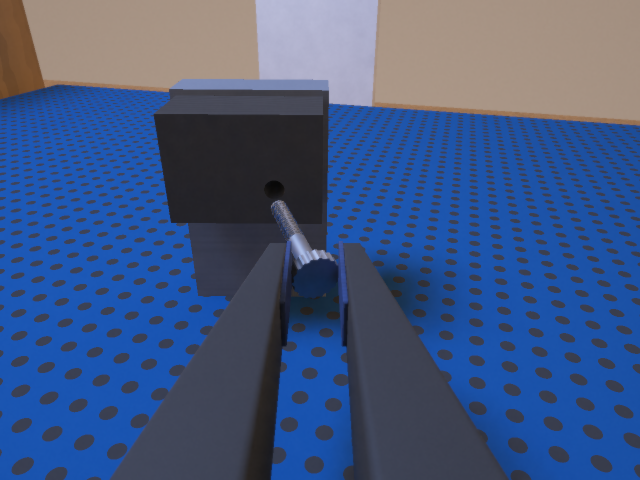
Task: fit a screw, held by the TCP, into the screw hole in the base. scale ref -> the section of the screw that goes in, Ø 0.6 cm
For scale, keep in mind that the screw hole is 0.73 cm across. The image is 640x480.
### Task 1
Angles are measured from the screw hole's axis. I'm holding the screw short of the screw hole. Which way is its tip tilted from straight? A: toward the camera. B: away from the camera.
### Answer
A

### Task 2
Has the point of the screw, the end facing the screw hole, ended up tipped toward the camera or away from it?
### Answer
Toward the camera

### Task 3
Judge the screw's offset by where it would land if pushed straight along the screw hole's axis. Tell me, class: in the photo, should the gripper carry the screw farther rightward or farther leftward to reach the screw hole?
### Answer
It should carry it farther leftward.

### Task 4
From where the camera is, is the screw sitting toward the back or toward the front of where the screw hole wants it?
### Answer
back

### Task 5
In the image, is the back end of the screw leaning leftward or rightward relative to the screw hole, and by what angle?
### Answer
Rightward, 20°

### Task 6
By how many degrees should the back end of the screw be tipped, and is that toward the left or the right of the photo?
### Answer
20°, toward the left.

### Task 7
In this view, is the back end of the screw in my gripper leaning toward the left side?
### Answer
No
